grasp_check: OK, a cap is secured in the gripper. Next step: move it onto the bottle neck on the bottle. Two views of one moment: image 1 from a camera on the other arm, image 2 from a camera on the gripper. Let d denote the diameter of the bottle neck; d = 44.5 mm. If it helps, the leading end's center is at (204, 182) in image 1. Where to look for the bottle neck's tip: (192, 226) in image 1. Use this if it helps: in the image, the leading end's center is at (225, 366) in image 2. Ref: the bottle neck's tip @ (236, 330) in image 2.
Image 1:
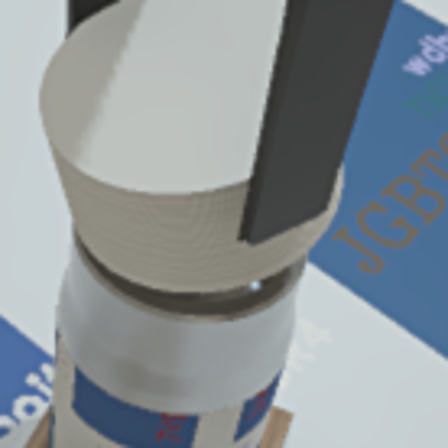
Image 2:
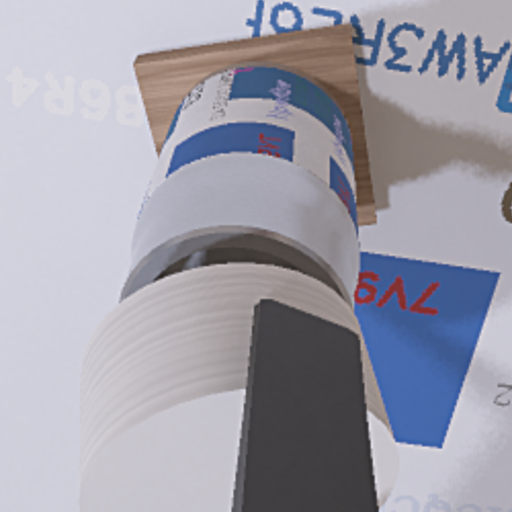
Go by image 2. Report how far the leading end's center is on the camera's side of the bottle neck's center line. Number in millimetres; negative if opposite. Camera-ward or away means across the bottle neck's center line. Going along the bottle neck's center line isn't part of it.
+0.4
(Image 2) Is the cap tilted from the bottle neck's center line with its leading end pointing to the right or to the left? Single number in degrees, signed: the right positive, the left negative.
-12
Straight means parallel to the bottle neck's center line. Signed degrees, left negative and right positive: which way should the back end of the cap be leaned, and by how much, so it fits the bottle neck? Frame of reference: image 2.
-12°
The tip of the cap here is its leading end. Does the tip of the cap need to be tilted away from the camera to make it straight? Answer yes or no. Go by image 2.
yes
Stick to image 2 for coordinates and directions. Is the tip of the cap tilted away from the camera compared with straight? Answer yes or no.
no
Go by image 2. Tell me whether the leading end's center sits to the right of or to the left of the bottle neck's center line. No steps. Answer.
Left
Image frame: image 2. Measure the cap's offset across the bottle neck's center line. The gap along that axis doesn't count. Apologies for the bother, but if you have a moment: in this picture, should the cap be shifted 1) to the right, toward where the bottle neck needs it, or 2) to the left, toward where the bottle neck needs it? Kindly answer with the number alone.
1
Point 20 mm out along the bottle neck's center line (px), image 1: (206, 147)
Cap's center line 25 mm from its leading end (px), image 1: (186, 82)
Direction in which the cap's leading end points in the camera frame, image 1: [0.22, 0.60, 0.77]
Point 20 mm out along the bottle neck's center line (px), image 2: (226, 402)
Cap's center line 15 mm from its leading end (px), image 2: (235, 435)
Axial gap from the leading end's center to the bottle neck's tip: 11.1 mm
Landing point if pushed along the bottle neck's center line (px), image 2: (231, 328)
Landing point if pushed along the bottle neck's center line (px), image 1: (197, 224)
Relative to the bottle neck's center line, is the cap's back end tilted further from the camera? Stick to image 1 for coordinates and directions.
No
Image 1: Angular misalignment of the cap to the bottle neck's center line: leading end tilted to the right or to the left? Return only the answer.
Right
